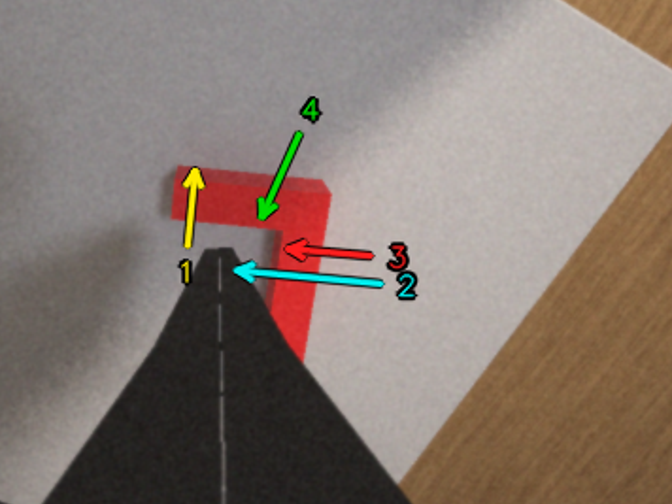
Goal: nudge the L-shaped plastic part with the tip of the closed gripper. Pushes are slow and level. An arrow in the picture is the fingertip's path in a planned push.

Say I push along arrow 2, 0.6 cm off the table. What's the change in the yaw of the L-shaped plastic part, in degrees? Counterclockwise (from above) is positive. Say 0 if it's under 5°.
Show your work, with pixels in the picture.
The push goes from (380, 283) to (237, 270).
In the picture, it goes mostly left.
The center of mass is at (270, 244). Projected to the push's height, it's at (269, 239).
The push's line passes below the center of mass.
Pushing left, below the center of mass, turns it clockwise.
Answer: -30
